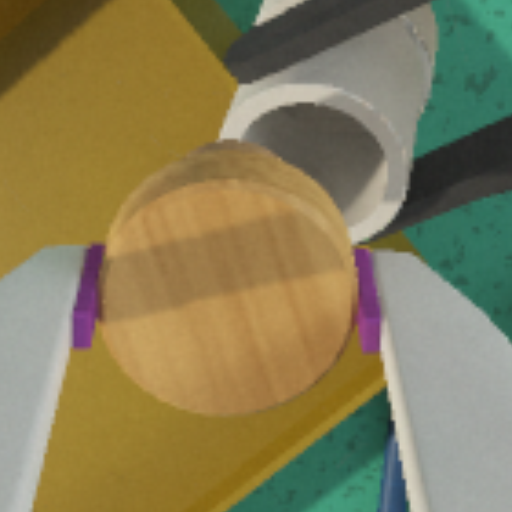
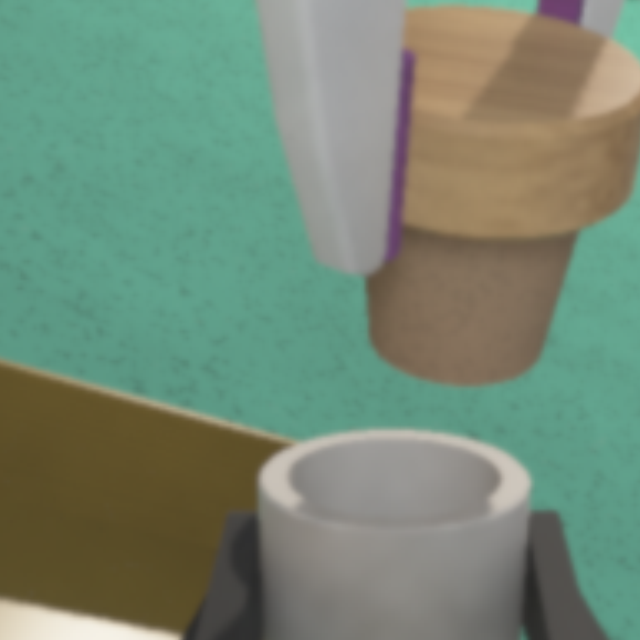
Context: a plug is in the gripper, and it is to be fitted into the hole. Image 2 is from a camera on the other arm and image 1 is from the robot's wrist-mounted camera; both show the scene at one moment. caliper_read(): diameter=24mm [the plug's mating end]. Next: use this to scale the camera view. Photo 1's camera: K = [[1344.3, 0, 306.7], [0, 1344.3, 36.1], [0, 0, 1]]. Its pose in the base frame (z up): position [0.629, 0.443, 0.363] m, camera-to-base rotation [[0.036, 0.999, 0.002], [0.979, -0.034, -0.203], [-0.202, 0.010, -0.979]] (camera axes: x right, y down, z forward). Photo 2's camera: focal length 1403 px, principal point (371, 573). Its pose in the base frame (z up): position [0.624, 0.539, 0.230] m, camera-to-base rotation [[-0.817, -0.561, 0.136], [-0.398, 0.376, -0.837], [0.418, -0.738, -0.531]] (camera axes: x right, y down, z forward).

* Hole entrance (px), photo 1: (311, 170)
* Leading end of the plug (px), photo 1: (230, 201)
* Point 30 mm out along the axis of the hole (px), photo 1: (279, 286)
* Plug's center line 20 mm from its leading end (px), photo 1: (229, 262)
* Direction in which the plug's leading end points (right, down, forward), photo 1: [-0.04, -0.29, 0.96]
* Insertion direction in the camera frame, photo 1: [0.15, -0.45, 0.88]
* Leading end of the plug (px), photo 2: (455, 338)
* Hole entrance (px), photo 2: (394, 475)
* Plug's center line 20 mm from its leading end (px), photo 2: (474, 173)
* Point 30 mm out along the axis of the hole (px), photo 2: (397, 207)
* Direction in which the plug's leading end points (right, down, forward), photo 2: [-0.06, 0.76, 0.64]
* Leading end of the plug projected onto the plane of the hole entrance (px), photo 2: (452, 451)
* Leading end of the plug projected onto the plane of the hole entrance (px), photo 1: (248, 153)
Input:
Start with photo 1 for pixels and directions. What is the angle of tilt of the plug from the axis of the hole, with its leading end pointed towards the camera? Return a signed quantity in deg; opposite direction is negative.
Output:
-13
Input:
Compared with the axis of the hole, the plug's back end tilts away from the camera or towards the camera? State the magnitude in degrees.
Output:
13 degrees towards
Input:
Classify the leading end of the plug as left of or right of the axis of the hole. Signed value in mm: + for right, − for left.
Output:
-10
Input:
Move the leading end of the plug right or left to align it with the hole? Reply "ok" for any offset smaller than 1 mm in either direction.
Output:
Right
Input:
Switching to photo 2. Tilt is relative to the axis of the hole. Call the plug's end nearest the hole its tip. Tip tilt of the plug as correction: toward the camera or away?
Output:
As correction, the tip should be tilted 14° toward the camera.
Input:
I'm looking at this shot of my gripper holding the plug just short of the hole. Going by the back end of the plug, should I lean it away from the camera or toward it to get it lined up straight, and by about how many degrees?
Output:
Away from the camera, 14°
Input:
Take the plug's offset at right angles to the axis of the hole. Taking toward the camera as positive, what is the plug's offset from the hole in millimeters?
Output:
-8 mm
